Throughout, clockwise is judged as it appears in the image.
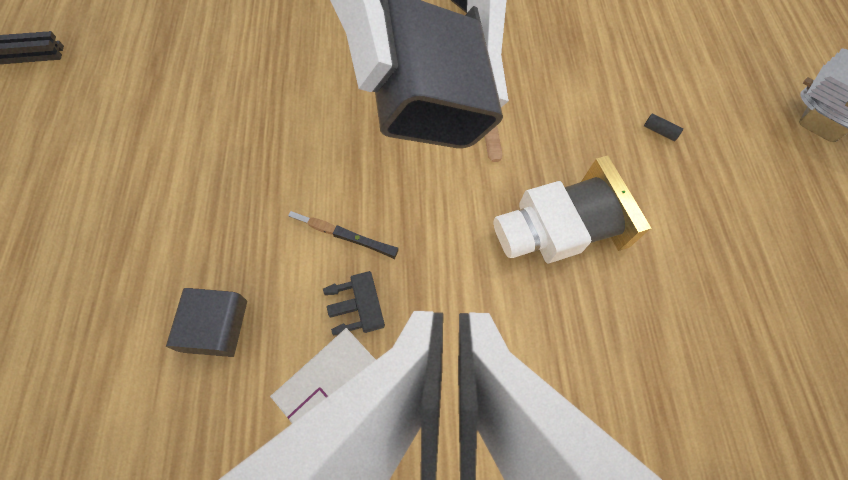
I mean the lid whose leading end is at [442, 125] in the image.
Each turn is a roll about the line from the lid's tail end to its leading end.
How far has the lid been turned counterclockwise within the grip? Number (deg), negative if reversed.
3
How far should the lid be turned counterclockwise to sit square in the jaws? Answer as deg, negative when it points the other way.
-3
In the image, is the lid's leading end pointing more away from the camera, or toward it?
toward
